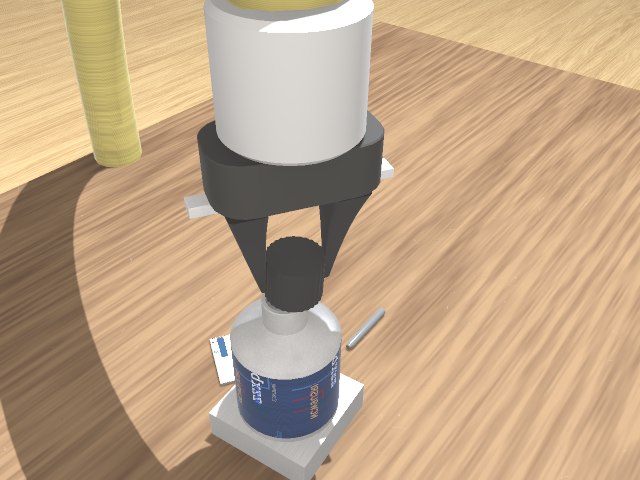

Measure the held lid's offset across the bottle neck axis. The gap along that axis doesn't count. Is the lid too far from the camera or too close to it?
Too far from the camera, by 1 mm.

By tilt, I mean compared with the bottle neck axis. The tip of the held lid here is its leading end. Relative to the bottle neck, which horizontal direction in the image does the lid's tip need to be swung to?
Right

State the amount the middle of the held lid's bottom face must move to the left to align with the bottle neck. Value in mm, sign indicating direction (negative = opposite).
5

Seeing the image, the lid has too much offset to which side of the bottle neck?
The right

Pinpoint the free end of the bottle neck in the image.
x=284, y=298

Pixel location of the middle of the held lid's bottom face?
x=293, y=291

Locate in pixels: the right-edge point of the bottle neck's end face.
x=307, y=297

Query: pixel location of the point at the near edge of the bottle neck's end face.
x=285, y=314

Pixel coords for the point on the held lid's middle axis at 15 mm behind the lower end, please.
x=294, y=271

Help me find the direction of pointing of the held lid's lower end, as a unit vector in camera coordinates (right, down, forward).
[-0.06, 0.75, 0.65]

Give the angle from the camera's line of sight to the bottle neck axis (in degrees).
46.8

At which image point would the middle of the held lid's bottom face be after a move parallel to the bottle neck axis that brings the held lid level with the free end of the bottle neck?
x=293, y=296

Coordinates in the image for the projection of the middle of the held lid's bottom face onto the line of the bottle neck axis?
x=284, y=292
